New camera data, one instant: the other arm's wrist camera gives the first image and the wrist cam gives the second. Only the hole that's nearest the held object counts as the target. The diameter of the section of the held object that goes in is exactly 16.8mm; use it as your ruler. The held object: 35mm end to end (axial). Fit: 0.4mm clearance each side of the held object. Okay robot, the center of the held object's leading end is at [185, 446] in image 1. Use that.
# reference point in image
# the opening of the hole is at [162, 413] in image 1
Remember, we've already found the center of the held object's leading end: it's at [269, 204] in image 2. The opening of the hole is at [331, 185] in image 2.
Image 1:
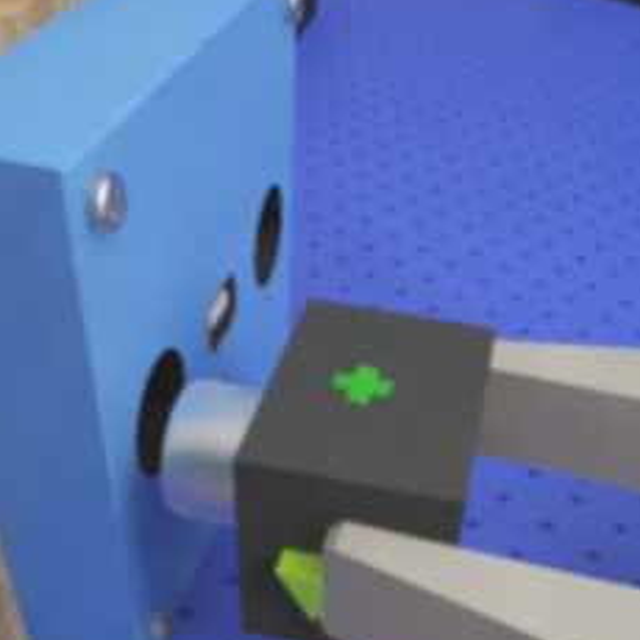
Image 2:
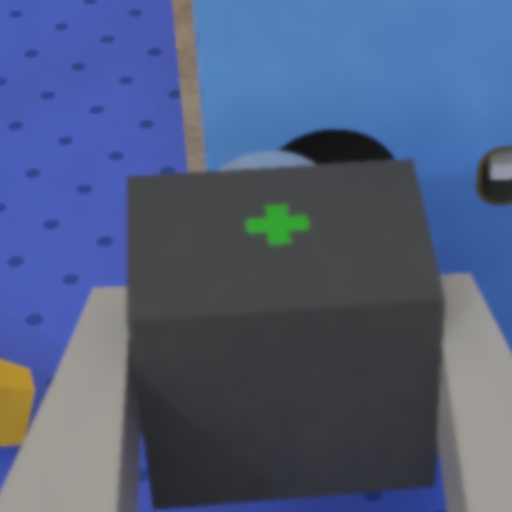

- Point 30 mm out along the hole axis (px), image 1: [383, 457]
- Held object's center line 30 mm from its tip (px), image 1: [424, 490]
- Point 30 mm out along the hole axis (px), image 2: [354, 351]
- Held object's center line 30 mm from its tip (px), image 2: [288, 377]
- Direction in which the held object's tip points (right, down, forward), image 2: [-0.12, -0.68, 0.72]
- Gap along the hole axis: 6.3 mm
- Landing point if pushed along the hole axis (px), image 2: [266, 172]
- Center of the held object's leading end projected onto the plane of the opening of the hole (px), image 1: [136, 436]
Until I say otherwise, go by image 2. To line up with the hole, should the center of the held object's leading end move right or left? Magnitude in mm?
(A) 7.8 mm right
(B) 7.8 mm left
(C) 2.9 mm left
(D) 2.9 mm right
A
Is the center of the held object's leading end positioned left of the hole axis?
Yes
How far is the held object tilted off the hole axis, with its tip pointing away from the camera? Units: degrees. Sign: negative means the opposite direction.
1
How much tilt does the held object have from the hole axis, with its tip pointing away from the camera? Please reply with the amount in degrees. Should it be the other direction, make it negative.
1
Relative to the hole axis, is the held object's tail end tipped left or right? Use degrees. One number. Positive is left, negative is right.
-1
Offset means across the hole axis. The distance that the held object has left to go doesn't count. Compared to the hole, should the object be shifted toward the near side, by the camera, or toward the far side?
Toward the far side, 3.1 mm.
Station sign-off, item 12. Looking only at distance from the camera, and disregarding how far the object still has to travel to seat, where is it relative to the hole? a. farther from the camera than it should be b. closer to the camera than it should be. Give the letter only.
b
